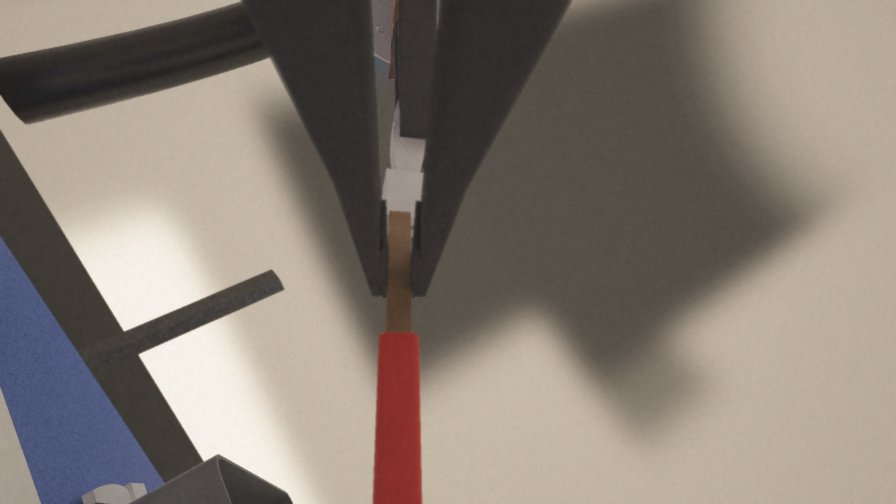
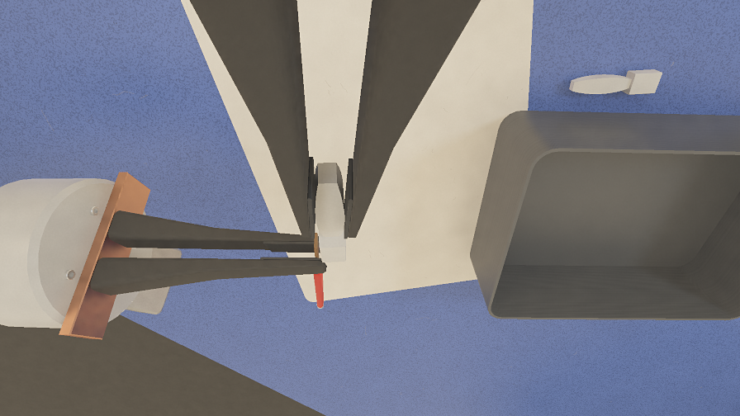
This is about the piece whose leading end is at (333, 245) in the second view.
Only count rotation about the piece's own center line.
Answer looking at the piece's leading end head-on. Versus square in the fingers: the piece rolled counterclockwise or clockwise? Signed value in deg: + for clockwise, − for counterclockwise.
2.9
